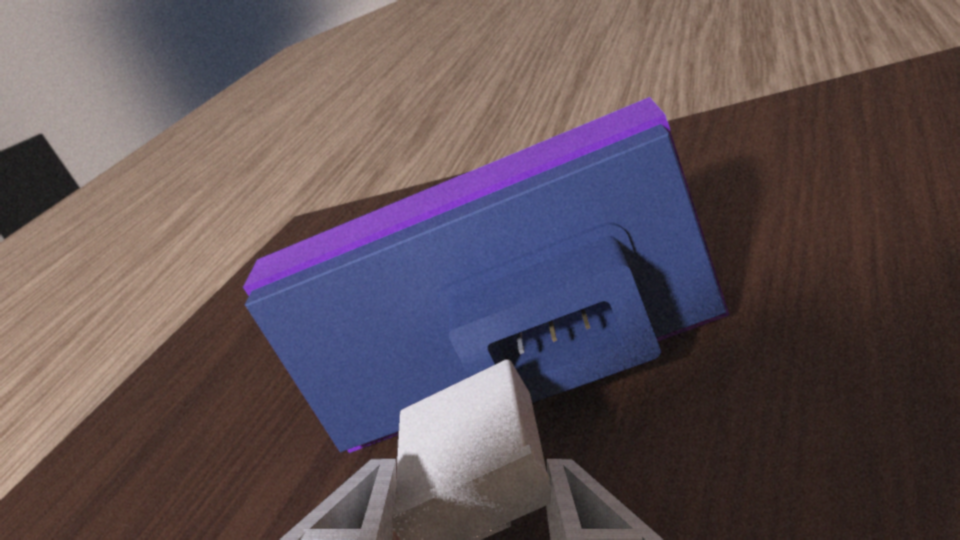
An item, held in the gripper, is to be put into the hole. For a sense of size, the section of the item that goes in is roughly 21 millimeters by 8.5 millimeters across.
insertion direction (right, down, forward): [-0.02, -0.45, 0.89]
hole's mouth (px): (555, 344)
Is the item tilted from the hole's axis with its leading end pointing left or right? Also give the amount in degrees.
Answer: left, 2 deg
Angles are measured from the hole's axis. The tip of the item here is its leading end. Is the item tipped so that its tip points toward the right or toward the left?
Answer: Its tip points toward the left.
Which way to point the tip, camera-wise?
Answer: Toward the camera.
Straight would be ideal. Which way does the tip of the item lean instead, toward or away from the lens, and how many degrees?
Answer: Away from the lens, 3°
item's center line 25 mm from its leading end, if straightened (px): (466, 508)
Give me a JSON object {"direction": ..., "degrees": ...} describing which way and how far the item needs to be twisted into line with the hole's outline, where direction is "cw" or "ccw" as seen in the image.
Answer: {"direction": "cw", "degrees": 5}
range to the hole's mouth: 13.3 cm
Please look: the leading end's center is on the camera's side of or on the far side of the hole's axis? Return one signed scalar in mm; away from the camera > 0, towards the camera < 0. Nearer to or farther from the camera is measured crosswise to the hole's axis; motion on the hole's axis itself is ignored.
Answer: 7.8
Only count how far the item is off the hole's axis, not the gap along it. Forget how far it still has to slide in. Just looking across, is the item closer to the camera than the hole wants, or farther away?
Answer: farther away
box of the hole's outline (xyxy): [484, 298, 625, 386]
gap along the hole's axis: 3.0 mm
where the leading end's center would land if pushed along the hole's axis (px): (464, 392)
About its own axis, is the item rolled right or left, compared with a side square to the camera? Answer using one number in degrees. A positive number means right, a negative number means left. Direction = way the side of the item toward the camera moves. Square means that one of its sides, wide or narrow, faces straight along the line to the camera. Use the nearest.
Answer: -24
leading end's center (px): (464, 403)
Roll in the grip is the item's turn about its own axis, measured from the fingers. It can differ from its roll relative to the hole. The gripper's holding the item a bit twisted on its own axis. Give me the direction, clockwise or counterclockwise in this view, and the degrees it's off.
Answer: Counterclockwise, 28°
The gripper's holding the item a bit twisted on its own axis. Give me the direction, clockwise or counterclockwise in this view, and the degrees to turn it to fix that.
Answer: Clockwise, 28°
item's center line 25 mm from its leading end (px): (472, 502)
